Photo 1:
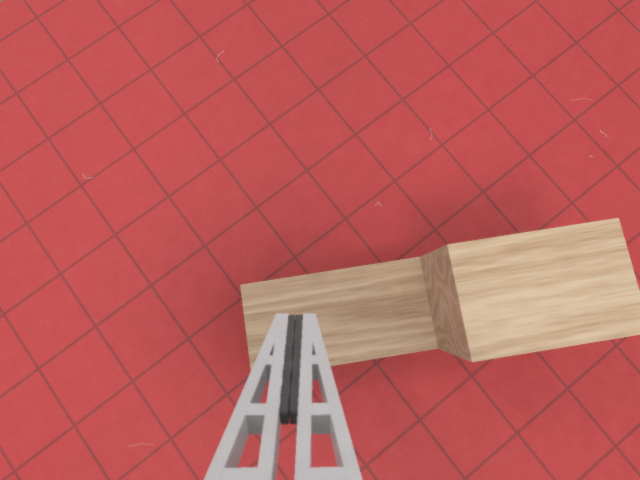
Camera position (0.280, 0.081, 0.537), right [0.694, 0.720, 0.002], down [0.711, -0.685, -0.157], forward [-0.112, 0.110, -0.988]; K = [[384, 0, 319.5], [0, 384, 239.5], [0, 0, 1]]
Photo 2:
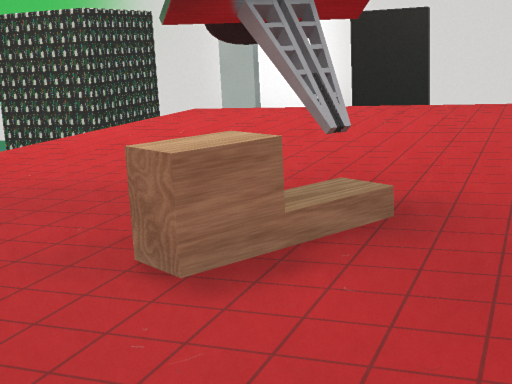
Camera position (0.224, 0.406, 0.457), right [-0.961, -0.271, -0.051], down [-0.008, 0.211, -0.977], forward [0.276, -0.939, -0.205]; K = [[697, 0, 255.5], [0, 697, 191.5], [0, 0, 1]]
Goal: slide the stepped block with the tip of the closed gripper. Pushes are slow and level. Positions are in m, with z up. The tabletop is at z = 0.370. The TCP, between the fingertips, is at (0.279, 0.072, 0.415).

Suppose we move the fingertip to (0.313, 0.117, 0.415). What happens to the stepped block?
It slides along with almost no turn.

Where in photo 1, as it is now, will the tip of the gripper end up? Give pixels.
(473, 297)

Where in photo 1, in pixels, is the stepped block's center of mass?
(454, 298)

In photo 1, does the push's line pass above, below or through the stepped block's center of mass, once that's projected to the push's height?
Through it

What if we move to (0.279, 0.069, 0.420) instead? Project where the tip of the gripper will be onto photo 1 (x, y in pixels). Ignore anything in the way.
(287, 327)

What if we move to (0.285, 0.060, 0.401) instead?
(284, 356)

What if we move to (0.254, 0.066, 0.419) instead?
(223, 275)
